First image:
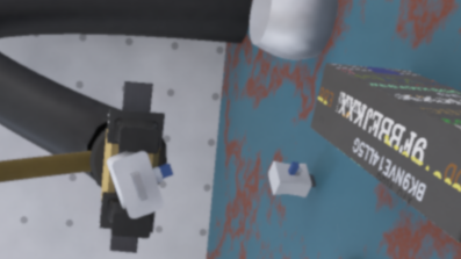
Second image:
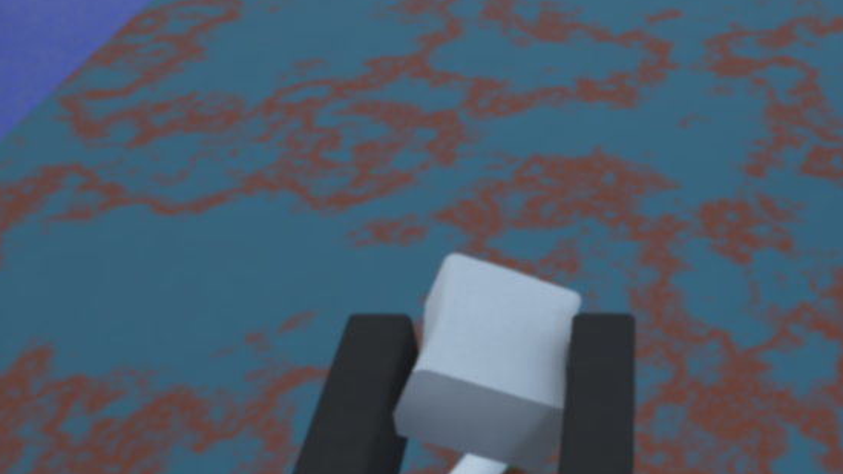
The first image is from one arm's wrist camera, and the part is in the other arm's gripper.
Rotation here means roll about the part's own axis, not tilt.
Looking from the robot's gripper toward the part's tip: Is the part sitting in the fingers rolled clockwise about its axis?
yes
